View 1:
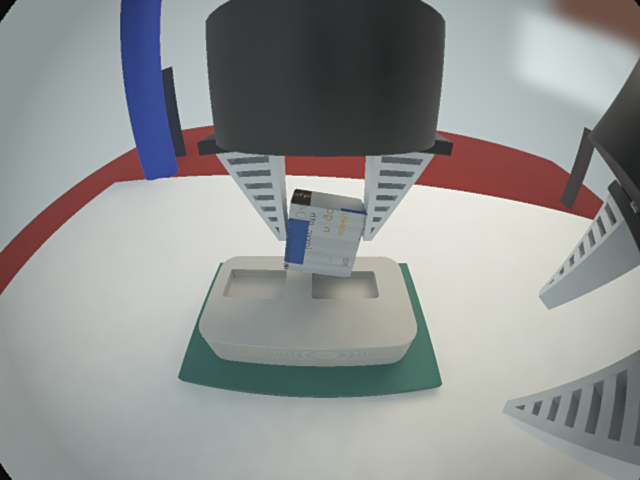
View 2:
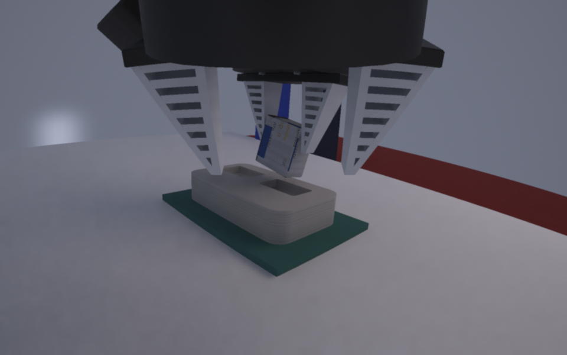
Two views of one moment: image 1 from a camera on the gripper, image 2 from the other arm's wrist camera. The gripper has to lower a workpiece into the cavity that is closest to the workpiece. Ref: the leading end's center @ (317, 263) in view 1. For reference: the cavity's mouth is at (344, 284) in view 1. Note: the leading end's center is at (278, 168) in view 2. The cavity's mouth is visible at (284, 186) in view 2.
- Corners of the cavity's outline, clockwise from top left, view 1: (312, 271), (374, 270), (379, 298), (310, 298)
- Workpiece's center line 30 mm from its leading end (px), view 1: (327, 211)
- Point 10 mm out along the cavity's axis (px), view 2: (285, 172)
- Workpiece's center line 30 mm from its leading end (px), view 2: (289, 129)
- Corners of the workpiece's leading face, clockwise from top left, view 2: (255, 160), (271, 160), (301, 177), (285, 177)
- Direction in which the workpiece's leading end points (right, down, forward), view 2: [-0.27, 0.92, 0.28]
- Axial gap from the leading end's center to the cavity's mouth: 9.0 mm
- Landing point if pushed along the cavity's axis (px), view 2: (277, 180)
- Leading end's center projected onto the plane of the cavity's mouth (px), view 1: (317, 275)
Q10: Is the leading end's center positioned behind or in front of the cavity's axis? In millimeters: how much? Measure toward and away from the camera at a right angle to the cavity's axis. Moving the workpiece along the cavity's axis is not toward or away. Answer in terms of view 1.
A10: Behind, 6.2 mm
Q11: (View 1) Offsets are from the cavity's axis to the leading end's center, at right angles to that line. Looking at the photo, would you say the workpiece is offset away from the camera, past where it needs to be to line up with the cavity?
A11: Yes
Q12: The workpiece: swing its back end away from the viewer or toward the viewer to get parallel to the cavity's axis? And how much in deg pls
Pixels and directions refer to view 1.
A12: Toward, 8°
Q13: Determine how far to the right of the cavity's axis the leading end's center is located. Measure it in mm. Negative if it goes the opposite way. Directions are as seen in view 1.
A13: -14.6
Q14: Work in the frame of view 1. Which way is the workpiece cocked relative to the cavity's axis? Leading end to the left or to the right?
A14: Left
